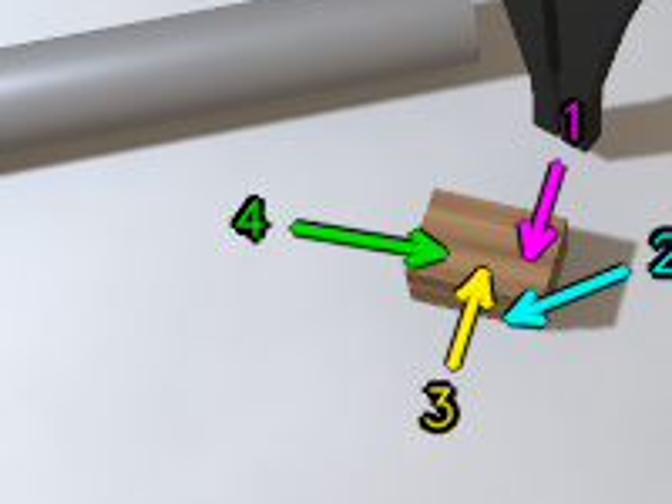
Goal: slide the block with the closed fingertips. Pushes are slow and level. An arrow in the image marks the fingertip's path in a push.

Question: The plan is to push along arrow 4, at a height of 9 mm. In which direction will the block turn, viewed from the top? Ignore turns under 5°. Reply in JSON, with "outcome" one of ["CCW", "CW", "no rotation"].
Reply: {"outcome": "no rotation"}
